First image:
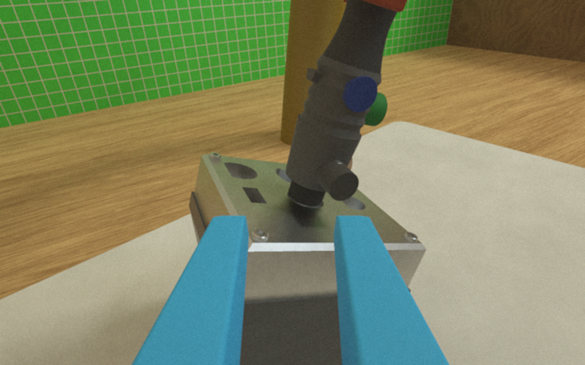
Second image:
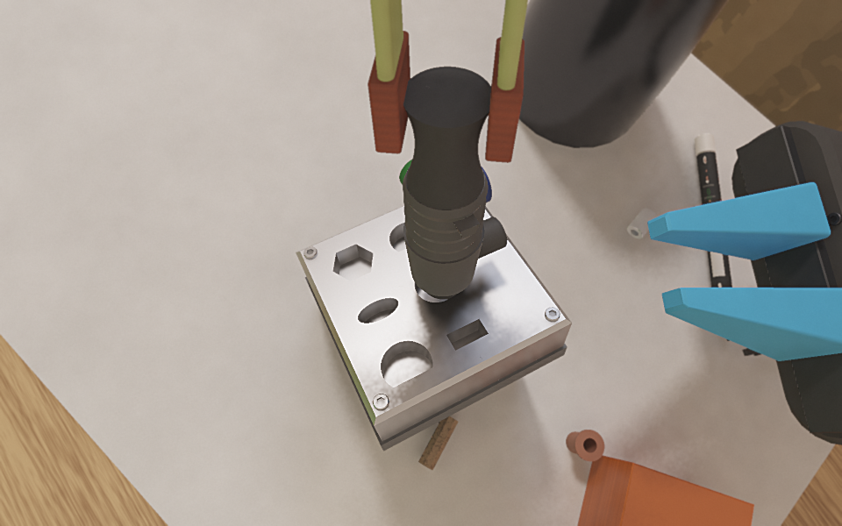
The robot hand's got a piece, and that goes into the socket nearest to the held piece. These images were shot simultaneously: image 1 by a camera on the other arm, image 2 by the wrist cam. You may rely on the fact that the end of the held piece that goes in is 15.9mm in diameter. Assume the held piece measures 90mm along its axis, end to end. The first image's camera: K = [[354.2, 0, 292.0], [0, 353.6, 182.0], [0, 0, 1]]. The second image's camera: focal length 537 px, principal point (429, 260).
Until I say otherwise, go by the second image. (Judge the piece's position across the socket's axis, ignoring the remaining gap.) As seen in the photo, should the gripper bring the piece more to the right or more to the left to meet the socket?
It should bring it more to the left.

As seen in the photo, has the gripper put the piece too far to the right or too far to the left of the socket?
It has put it too far to the right.

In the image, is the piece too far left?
No

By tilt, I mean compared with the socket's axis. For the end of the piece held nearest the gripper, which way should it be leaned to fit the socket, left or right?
left

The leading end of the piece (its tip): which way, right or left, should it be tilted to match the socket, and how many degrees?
Right, 3.1°

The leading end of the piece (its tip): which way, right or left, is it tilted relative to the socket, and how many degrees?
Left, 3.1°

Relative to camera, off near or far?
Near

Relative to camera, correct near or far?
Far
